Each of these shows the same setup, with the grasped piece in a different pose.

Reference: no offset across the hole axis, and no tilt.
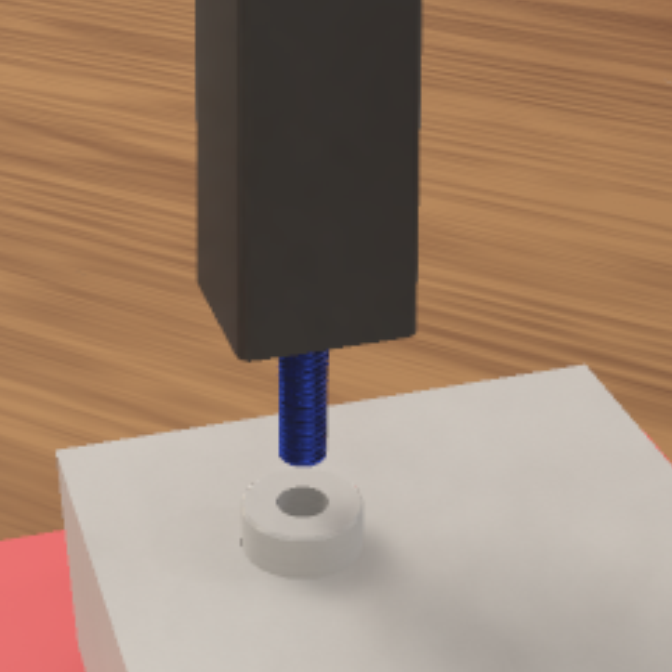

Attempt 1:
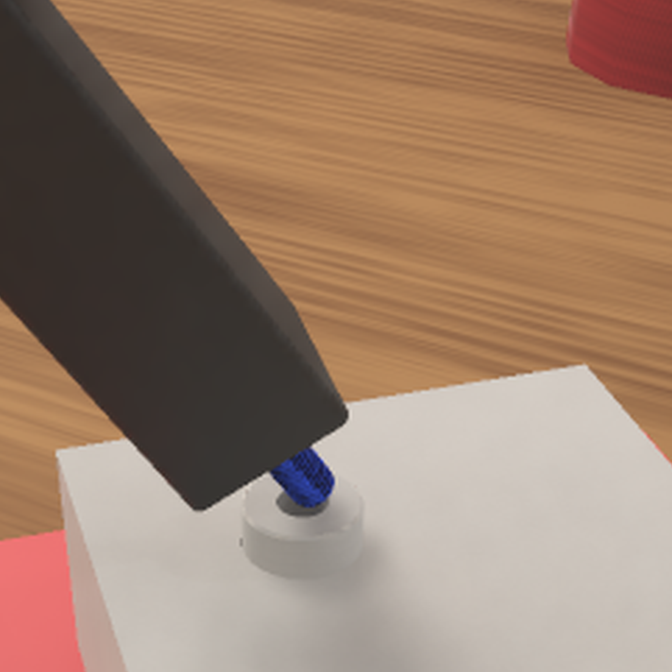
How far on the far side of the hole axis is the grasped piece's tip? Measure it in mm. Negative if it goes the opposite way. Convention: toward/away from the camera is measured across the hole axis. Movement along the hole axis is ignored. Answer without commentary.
0.4
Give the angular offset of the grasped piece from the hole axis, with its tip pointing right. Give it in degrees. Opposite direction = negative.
24

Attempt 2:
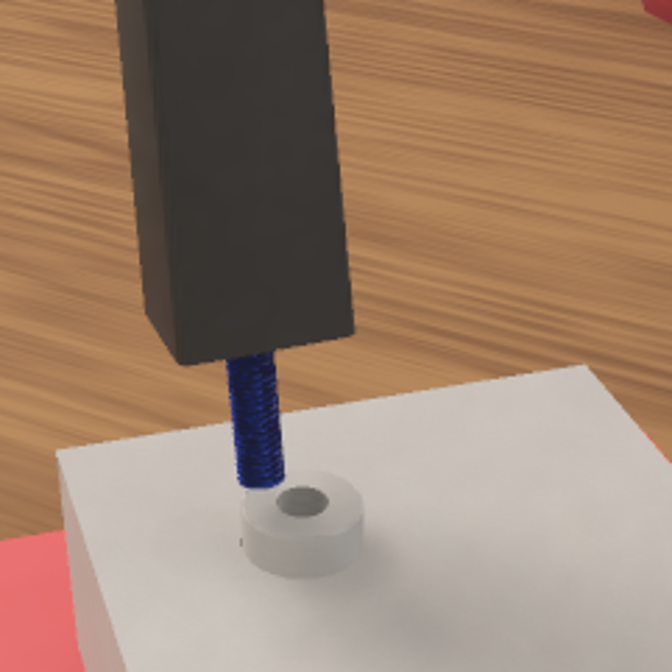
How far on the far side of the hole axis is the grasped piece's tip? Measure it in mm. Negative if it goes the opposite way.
-1.2
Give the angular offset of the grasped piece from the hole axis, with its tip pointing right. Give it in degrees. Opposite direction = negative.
4

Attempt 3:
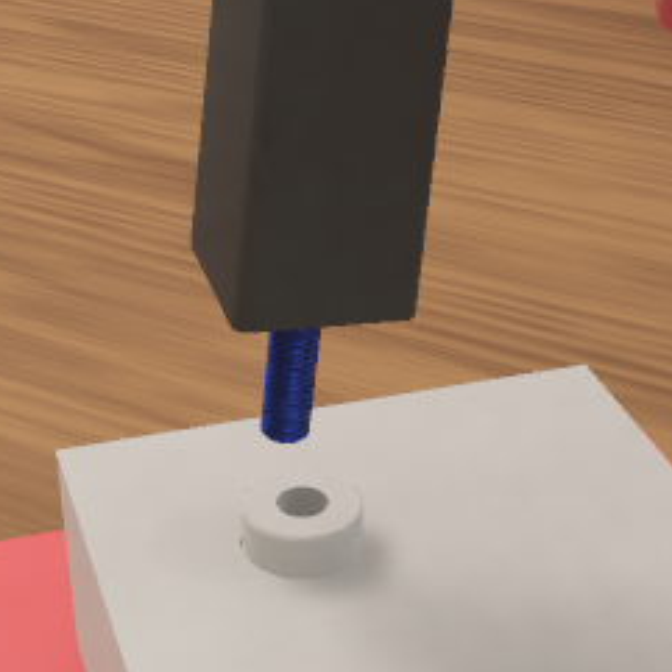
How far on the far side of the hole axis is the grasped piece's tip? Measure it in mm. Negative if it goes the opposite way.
-2.2
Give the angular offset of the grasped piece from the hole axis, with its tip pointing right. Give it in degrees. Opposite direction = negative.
-5

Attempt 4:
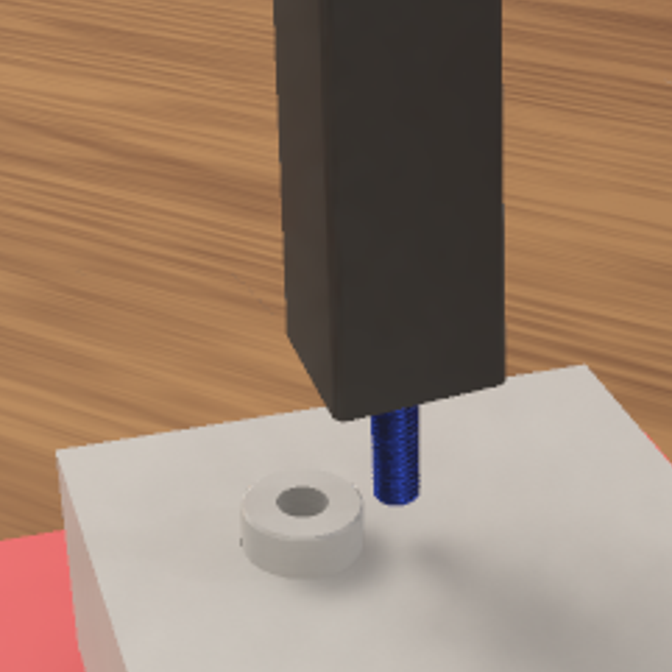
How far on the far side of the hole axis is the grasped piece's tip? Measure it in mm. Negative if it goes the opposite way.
2.0
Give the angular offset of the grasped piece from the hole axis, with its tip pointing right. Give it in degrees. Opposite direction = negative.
4

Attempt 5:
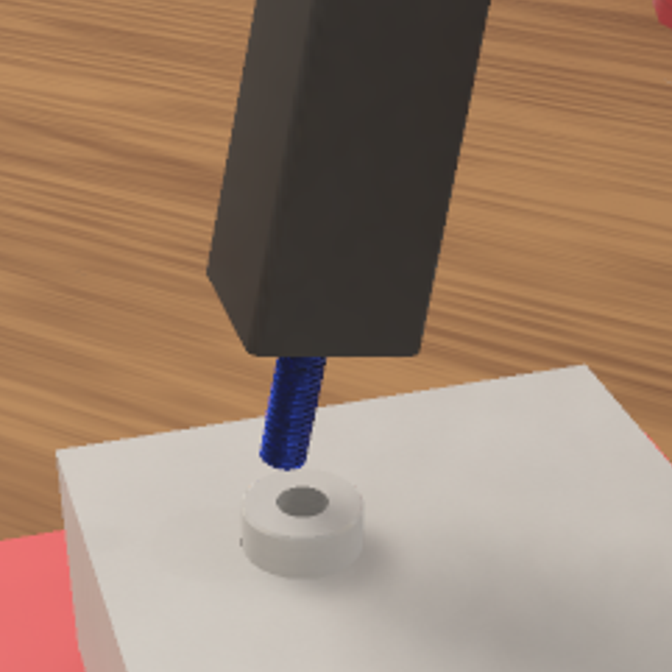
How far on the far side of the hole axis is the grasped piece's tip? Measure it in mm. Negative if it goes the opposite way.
1.5
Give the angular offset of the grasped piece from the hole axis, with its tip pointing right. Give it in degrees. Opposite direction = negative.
-9

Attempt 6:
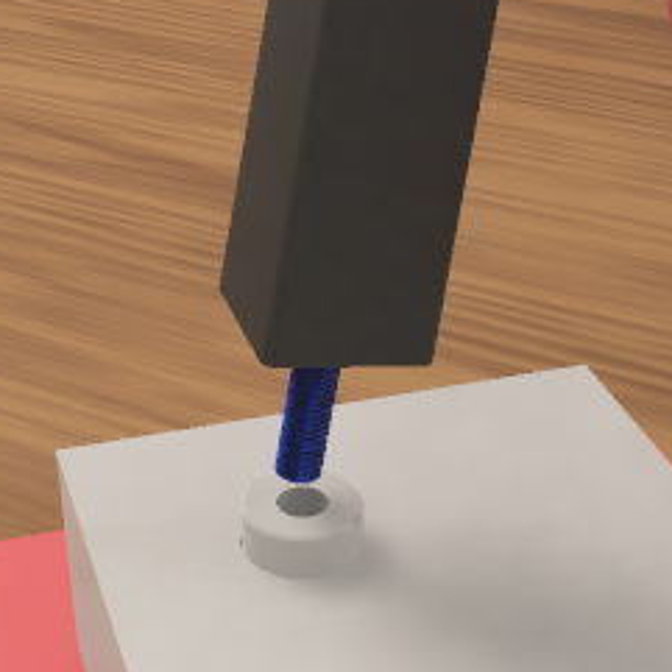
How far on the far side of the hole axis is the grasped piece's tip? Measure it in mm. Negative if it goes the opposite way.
1.2
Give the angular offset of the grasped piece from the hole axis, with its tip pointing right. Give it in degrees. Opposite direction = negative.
-8

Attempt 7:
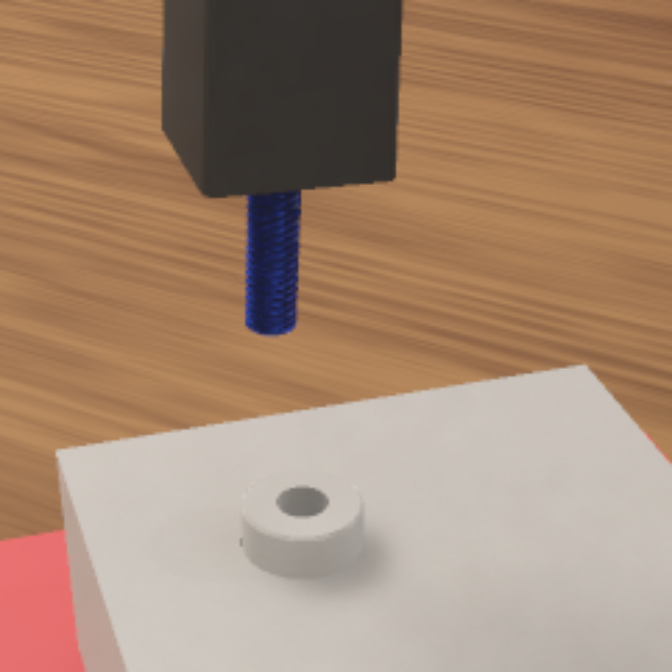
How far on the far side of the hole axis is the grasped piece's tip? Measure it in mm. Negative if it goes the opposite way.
-1.2
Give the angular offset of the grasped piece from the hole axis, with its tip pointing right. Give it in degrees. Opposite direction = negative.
-2
